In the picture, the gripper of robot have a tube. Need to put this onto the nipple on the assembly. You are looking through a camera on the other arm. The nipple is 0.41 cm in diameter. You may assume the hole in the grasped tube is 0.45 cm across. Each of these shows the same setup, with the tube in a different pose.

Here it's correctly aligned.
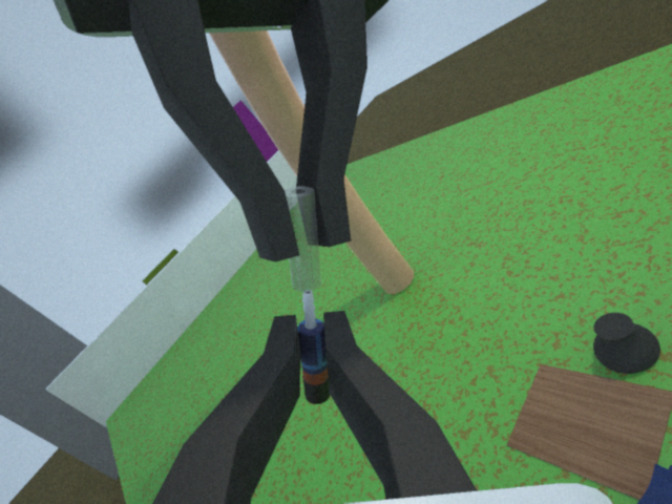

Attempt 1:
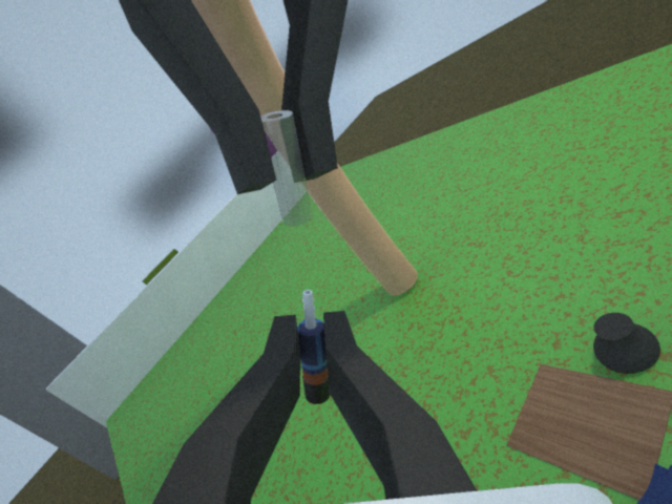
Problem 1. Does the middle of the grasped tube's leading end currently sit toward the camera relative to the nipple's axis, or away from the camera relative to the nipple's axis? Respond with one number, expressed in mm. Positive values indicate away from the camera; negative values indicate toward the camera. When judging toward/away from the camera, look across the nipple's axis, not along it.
4.2
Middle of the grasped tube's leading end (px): [297, 218]

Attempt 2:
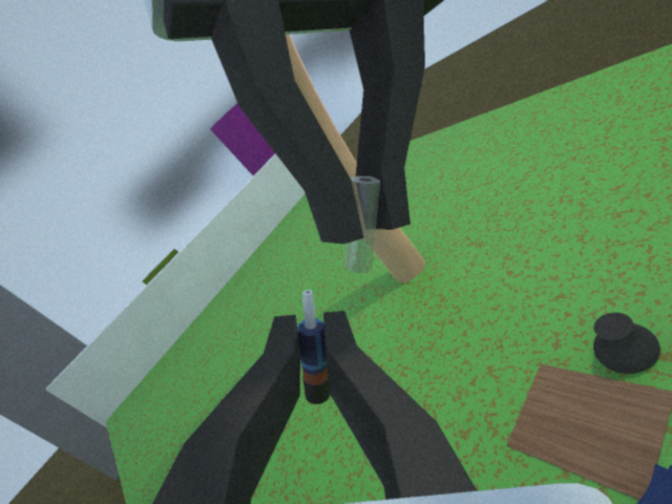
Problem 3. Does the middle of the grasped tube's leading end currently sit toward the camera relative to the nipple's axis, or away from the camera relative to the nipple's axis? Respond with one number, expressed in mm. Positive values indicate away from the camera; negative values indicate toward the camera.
12.5
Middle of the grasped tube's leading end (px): [358, 267]

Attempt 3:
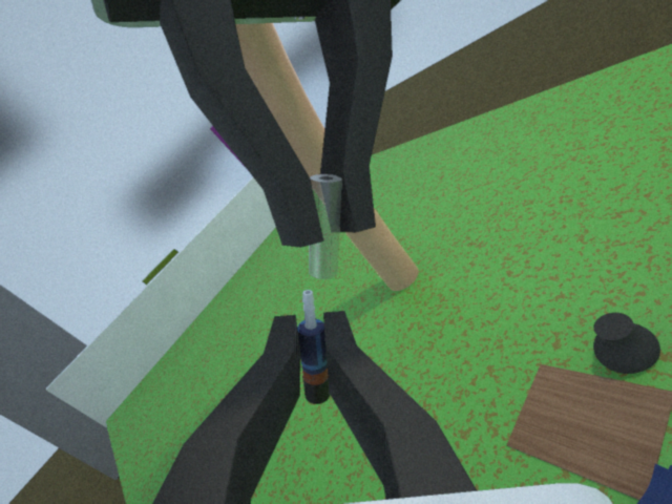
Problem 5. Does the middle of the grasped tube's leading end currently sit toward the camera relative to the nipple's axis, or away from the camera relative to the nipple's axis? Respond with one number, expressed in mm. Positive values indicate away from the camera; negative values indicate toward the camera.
2.4
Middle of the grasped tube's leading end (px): [323, 273]

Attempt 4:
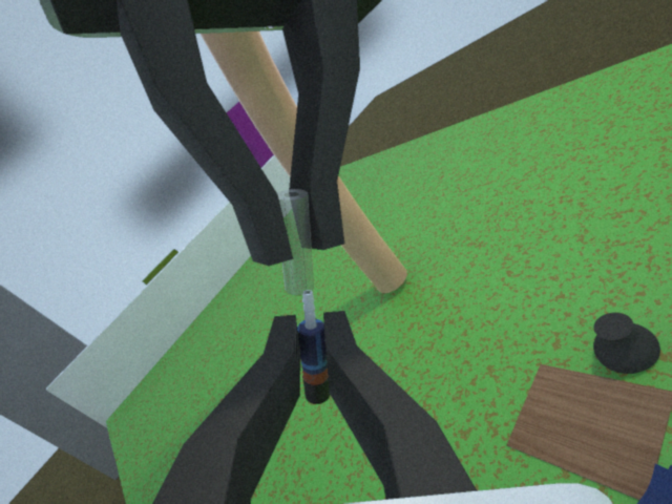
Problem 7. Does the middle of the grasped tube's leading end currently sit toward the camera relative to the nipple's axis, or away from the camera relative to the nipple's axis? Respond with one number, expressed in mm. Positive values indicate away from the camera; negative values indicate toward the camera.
-1.1
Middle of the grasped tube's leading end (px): [299, 287]

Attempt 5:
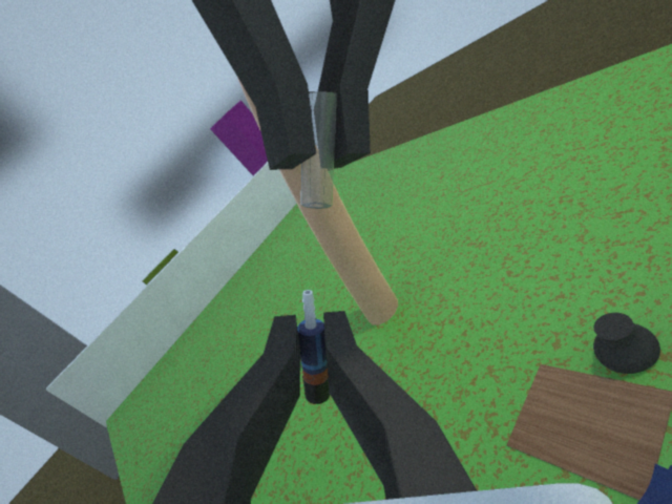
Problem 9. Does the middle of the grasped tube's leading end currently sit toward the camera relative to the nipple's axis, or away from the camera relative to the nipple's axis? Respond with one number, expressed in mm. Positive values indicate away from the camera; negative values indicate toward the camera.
2.1
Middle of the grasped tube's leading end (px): [316, 205]

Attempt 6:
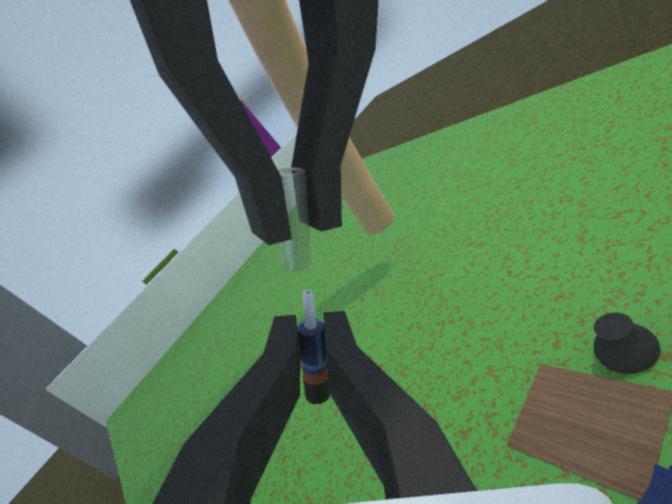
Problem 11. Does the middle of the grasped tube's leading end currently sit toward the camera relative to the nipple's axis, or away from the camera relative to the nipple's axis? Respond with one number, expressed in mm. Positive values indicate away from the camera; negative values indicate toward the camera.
6.9
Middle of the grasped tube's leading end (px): [297, 264]

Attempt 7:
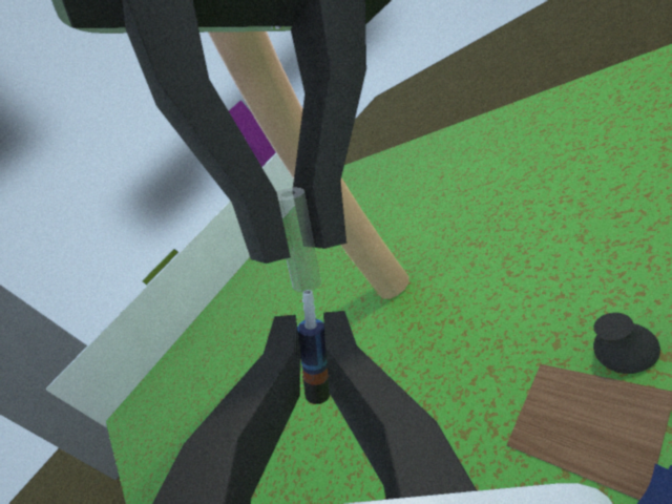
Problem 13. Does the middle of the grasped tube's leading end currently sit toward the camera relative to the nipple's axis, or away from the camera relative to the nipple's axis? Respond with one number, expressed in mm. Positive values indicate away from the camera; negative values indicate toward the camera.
-0.1
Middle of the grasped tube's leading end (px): [307, 284]
